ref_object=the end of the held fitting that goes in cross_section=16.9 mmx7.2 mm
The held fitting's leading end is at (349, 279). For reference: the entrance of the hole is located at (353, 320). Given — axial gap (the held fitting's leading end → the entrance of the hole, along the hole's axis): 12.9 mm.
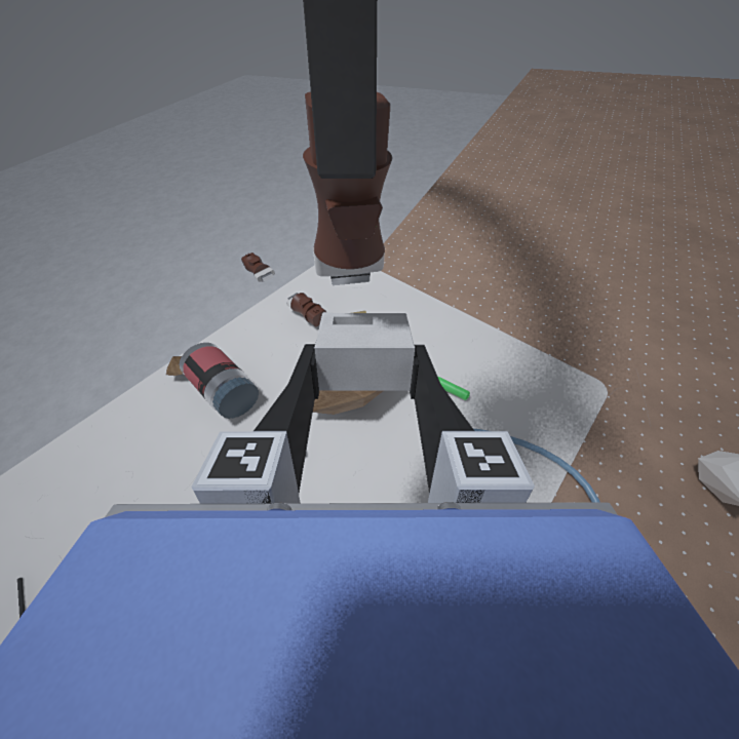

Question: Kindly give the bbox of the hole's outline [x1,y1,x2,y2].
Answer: [332, 316, 373, 325]
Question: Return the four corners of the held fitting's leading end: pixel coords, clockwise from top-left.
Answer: (330, 276), (366, 272), (369, 282), (332, 285)
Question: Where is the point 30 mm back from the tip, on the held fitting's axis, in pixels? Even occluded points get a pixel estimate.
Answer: (348, 211)
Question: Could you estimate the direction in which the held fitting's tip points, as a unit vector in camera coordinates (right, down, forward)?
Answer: [-0.04, 0.61, 0.79]
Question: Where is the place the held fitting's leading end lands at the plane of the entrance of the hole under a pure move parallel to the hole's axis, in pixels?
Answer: (350, 306)
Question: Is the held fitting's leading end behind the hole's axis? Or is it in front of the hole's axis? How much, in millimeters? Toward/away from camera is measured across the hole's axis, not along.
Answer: behind, 15 mm
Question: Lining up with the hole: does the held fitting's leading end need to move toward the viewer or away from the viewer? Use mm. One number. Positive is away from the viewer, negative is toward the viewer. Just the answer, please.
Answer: -15
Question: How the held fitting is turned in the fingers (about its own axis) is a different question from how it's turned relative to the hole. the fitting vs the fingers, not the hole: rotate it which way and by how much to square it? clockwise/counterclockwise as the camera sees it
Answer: clockwise, 11°
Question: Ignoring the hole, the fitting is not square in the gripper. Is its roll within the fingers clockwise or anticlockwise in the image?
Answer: Anticlockwise
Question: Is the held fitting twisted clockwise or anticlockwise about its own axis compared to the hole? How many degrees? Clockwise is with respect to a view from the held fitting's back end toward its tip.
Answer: anticlockwise, 11°
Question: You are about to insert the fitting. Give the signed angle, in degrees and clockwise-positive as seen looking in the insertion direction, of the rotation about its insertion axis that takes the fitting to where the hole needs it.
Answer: +11°
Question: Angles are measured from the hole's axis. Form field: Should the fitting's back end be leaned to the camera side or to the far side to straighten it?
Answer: The back end should be leaned 16° to the far side.
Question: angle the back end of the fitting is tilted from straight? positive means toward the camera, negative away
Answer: +16°
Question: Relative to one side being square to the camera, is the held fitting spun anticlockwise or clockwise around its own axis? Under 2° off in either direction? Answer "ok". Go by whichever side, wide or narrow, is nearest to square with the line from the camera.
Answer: anticlockwise
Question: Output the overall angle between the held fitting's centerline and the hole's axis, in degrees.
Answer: 16°
